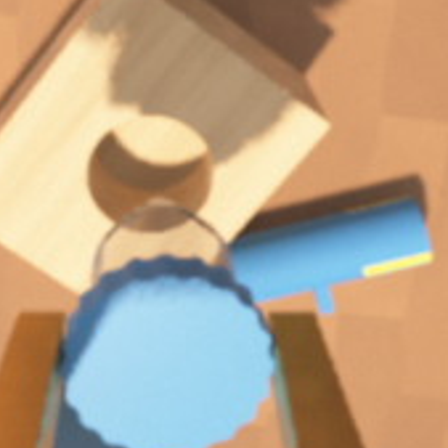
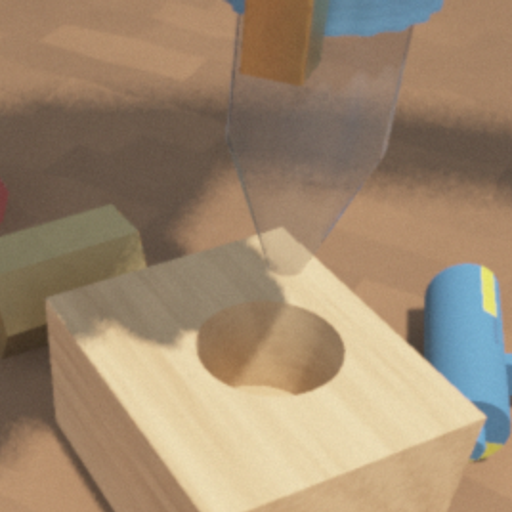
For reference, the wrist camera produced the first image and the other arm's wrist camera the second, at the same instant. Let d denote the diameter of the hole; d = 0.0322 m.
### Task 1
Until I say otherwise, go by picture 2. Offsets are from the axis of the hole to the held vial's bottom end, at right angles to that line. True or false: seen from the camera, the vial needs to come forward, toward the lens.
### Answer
True

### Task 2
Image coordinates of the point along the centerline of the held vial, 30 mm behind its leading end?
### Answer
(309, 113)

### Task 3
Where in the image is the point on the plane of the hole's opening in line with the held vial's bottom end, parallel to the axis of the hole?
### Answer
(274, 341)

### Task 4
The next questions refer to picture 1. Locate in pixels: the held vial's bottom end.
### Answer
(158, 211)

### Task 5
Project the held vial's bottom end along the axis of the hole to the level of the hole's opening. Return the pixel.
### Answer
(158, 177)

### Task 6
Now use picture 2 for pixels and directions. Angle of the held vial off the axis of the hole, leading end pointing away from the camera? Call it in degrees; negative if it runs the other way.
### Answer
-1

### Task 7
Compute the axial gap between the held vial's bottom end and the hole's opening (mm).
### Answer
18.5 mm

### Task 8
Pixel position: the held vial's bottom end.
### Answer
(285, 266)

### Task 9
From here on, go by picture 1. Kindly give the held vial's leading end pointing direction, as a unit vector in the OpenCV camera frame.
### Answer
[-0.03, -0.29, 0.96]

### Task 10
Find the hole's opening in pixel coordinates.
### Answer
(150, 176)

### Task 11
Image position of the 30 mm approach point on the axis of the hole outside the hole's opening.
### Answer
(149, 235)

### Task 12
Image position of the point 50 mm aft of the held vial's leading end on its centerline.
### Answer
(166, 346)

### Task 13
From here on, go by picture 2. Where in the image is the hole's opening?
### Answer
(270, 346)

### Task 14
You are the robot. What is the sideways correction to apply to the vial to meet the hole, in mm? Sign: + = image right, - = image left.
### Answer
-0.7 mm

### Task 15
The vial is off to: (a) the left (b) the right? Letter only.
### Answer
b

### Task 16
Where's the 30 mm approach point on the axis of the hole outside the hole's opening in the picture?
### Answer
(289, 218)

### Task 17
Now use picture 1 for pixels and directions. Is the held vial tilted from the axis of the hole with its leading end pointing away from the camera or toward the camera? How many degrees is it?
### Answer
0°

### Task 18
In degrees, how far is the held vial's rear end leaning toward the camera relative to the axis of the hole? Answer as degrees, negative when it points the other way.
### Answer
0
